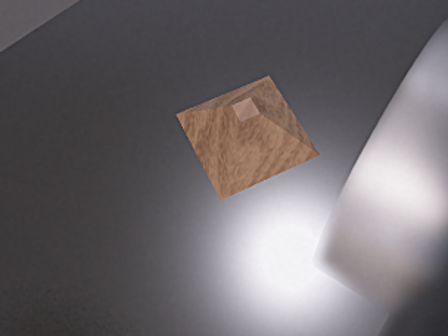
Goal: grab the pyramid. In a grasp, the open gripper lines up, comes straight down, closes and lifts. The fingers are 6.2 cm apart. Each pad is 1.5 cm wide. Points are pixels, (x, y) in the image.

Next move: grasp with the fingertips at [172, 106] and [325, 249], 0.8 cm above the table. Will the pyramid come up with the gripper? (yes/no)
no
